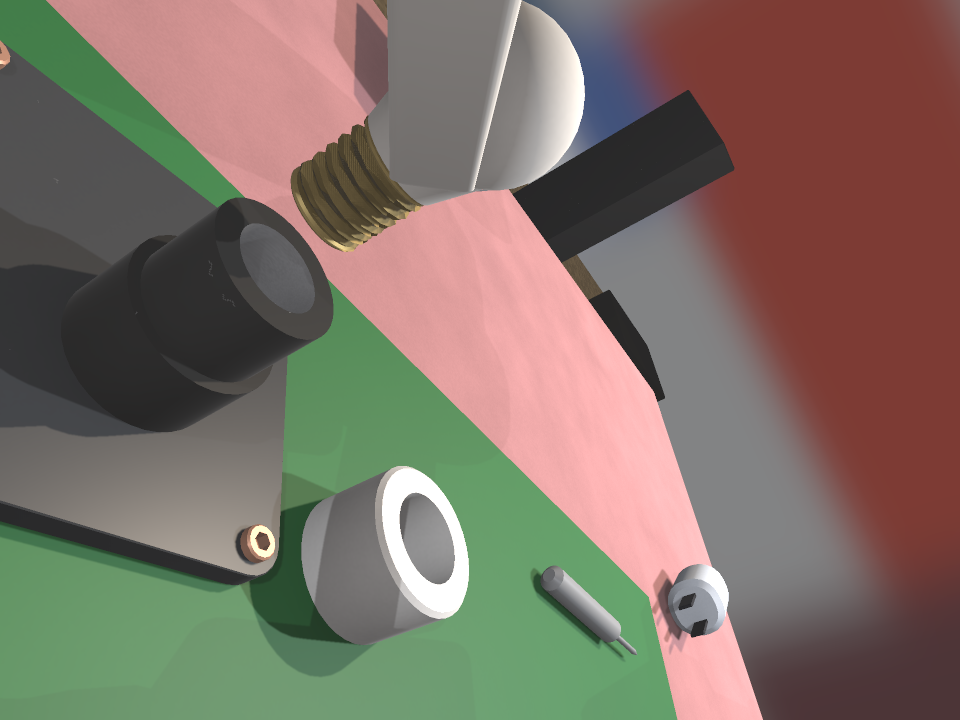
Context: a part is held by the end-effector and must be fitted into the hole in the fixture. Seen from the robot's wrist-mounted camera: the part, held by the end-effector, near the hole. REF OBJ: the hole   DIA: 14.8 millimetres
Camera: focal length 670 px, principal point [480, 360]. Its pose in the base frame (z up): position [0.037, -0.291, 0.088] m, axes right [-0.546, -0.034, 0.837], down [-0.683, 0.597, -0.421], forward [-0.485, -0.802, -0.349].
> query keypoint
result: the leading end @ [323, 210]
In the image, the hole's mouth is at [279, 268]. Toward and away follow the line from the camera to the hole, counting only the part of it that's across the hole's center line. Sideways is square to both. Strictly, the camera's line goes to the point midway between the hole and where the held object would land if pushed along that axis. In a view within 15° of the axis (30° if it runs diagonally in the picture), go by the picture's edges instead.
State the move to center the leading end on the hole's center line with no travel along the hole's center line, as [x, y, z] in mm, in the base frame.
[-2.9, 2.1, 0.0]

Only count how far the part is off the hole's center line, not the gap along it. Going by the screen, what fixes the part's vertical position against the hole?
Bring it lower

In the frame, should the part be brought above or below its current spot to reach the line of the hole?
Below

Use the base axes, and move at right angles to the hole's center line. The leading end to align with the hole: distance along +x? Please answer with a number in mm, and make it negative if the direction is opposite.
-3

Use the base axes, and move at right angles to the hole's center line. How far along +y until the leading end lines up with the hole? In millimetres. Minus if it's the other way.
+2

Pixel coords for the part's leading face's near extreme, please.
[304, 222]

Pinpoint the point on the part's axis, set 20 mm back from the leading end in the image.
[438, 135]

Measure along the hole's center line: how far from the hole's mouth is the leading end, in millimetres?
10 mm

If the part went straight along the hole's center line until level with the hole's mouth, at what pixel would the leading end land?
[269, 246]

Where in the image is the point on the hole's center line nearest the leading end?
[333, 233]

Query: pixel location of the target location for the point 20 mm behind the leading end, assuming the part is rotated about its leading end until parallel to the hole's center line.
[438, 135]

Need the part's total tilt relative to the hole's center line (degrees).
0
